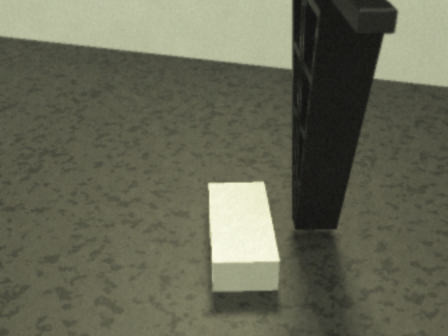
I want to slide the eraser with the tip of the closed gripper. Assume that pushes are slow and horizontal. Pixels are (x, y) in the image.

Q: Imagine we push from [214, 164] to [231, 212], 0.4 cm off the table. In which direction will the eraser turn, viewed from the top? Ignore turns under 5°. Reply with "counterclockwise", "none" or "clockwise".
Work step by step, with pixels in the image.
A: In the image, it goes mostly down.
The center of mass is at [240, 232].
The push's line passes through the center of mass.
Pushing down, through the center of mass, slides it with almost no turn.
Answer: none
